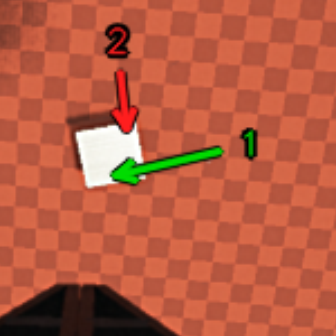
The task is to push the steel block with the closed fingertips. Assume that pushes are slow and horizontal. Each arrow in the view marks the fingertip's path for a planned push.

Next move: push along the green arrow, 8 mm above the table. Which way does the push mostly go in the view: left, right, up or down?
left

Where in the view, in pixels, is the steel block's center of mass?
[110, 149]

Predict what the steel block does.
It slides, and turns clockwise by about 35° (seen from above).
